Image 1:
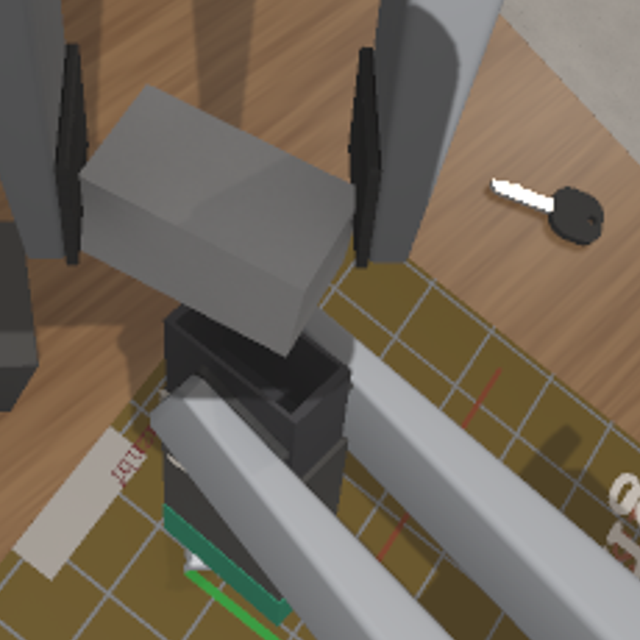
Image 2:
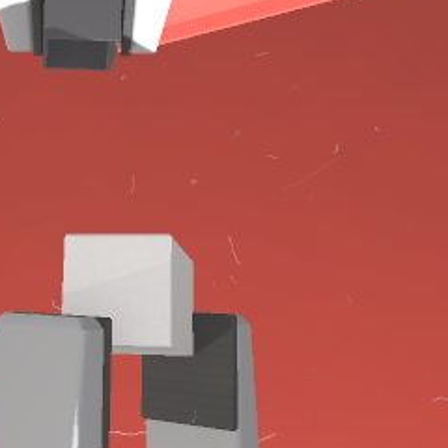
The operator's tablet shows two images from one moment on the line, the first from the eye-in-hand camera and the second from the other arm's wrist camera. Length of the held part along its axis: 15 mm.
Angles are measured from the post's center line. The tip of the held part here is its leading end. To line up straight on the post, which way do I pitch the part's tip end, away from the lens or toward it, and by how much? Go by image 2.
Toward the lens, 6°

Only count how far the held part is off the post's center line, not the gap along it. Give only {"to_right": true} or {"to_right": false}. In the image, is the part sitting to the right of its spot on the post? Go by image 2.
{"to_right": true}

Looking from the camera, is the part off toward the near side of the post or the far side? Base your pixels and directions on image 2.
Far side

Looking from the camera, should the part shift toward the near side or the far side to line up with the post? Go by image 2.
Near side
